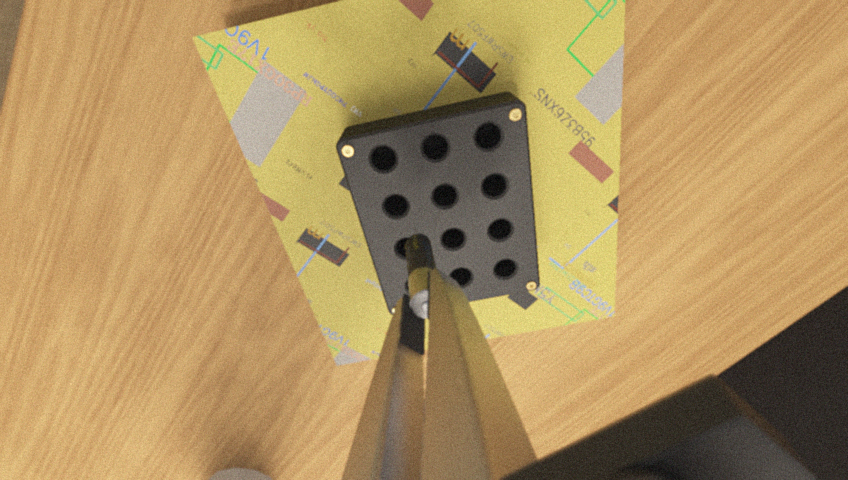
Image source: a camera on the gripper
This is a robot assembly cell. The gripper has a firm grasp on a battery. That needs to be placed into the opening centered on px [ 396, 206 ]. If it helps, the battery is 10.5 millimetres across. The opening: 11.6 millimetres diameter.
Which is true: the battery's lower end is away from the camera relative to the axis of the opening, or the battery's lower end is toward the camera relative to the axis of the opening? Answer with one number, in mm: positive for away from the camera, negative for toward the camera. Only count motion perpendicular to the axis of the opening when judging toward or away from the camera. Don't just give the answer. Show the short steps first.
Tip at (418, 244), opening at (396, 206)
Gap along the axis ≈ 35.2 mm
Pushed straight in, it lands at (416, 208)
Its miss has a component of 1.8 px away from the camera
Scale that way ≈ 1.88 px/mm
Offset = 1.8 / 1.88 = 1.0 mm
=> 1.0
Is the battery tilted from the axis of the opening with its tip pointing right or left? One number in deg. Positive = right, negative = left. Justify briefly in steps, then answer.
Tip at (418, 244)
30 mm back along its center line: (423, 282)
If it were straight, that would be at (420, 287)
The difference has a component of 3.5 px right
At about 2.9 px/mm, that's 3.5 / 2.9 = 1.2 mm
Its back end leans asin(1.2 / 30) = 2° that way, so its tip points left
=> -2
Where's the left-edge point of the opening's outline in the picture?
(384, 206)
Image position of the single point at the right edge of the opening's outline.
(408, 206)
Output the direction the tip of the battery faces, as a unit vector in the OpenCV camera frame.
[-0.08, -0.42, 0.91]
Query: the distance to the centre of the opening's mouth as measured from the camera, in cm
19.6 cm
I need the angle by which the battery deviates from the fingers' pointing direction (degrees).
10
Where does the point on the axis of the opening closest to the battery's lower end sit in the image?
(393, 242)
